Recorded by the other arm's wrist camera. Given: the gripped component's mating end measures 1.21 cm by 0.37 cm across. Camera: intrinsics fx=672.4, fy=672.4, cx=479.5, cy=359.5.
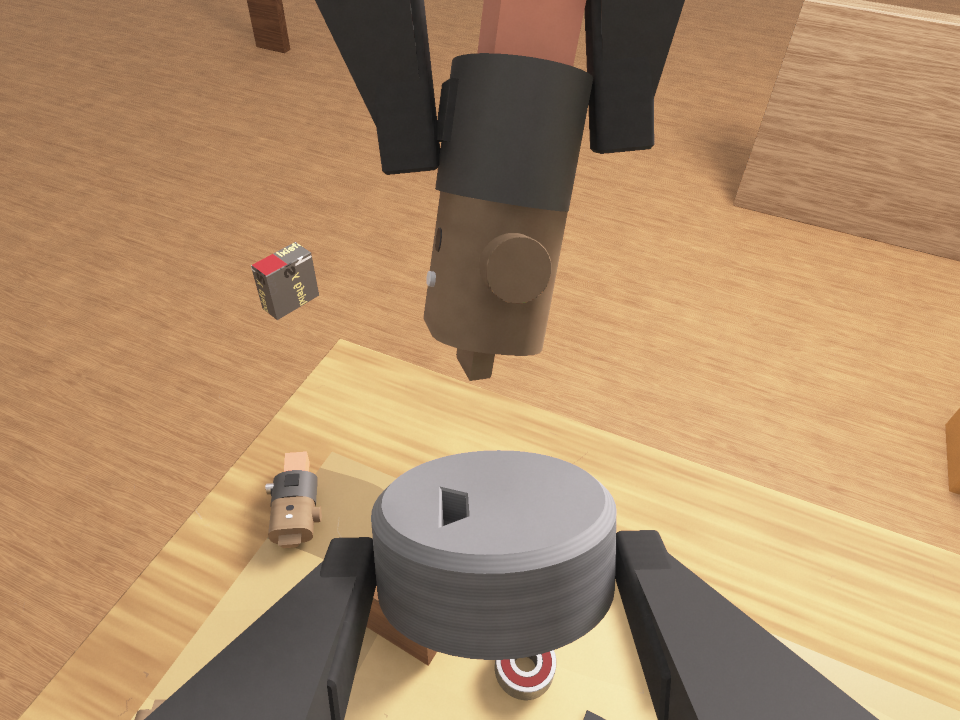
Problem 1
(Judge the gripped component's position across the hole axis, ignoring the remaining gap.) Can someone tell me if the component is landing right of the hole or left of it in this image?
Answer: It's landing right of it.

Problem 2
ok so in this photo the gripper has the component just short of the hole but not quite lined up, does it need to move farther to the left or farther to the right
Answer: farther to the left

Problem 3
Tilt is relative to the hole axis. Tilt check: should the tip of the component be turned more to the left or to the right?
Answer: right

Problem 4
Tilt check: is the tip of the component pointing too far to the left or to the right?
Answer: left
